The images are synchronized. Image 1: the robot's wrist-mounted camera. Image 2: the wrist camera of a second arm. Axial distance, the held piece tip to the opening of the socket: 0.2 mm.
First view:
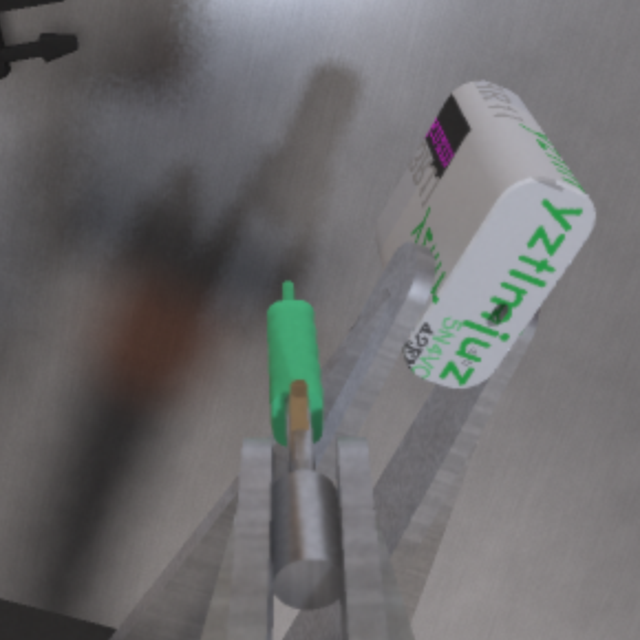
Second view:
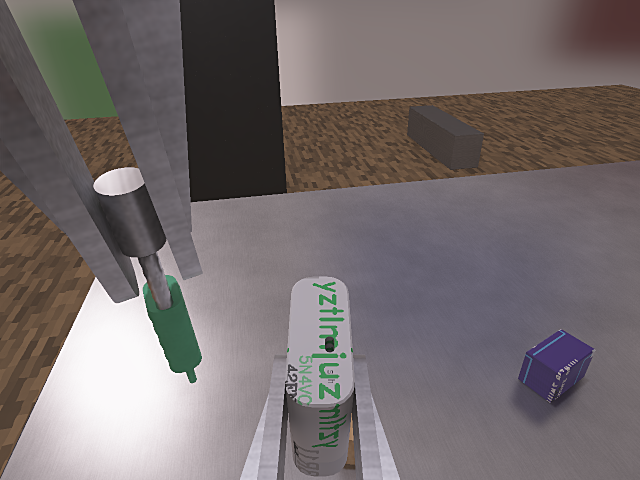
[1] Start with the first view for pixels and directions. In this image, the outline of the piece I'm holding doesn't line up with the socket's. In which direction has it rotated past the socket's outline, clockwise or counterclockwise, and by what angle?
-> Counterclockwise, 25.9°.
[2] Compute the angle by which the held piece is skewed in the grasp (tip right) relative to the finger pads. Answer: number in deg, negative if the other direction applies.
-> -2.8
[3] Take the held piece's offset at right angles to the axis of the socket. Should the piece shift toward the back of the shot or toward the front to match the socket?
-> Toward the back
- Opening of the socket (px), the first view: (497, 315)
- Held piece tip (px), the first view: (288, 291)
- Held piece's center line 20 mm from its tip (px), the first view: (295, 388)
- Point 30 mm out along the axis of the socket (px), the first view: (563, 473)
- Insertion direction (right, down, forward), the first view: [-0.04, -0.47, 0.88]
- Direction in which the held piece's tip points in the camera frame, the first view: [-0.04, -0.47, 0.88]
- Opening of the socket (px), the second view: (329, 344)
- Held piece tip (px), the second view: (191, 376)
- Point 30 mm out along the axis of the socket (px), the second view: (332, 241)
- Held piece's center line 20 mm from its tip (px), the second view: (169, 313)
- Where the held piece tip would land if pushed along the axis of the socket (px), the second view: (192, 376)
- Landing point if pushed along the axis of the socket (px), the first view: (288, 291)
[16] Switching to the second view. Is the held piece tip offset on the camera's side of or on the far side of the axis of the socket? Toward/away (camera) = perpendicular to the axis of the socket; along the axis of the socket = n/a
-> Camera's side
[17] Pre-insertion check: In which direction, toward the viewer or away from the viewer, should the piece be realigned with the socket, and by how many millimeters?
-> Away from the viewer, 1 mm
